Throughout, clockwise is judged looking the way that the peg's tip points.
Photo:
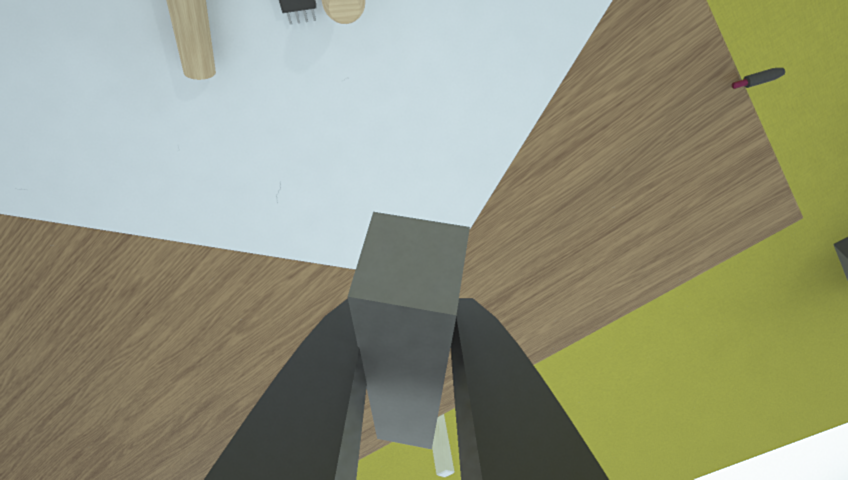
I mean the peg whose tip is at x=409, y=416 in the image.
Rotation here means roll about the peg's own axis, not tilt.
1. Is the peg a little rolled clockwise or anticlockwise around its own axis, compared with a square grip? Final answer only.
clockwise
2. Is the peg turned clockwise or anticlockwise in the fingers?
clockwise
